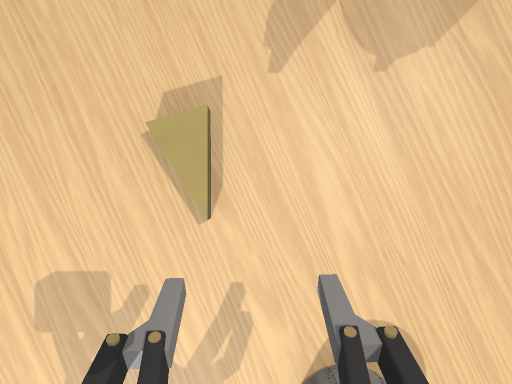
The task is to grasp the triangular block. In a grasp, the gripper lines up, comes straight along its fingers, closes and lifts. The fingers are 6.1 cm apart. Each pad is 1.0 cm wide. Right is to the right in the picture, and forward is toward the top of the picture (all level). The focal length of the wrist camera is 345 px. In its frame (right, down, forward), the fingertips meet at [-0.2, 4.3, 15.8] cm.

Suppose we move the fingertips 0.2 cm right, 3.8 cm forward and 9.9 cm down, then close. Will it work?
No

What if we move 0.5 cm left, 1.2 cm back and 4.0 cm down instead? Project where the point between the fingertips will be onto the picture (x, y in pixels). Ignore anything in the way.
[242, 286]
